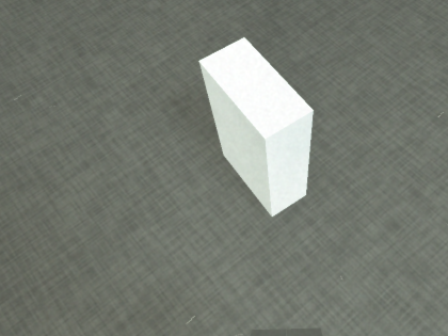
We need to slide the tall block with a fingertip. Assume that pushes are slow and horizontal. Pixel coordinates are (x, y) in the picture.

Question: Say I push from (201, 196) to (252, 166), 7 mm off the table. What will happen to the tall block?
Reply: It slides, and turns clockwise by about 20° (seen from above).
